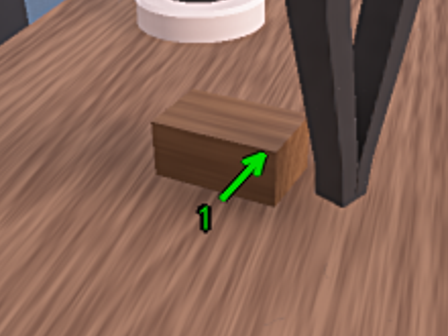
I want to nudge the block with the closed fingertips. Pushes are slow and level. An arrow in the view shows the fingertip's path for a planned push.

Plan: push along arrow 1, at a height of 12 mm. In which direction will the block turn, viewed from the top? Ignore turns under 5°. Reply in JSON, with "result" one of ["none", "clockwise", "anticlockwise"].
{"result": "anticlockwise"}
